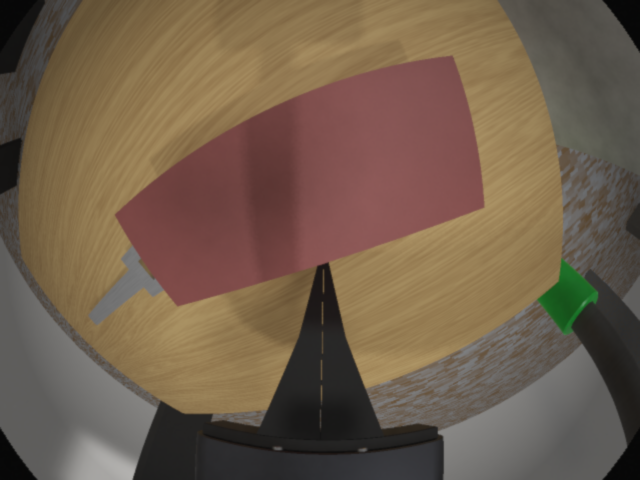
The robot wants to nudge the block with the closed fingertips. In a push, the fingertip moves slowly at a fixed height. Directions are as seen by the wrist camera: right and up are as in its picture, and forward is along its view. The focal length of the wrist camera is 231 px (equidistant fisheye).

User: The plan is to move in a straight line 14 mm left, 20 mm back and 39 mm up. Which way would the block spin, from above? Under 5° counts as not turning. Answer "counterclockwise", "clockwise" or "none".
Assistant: none

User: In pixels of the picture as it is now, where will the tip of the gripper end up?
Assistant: (296, 190)

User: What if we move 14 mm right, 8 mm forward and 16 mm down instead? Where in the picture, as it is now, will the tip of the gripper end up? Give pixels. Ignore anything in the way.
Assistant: (344, 286)
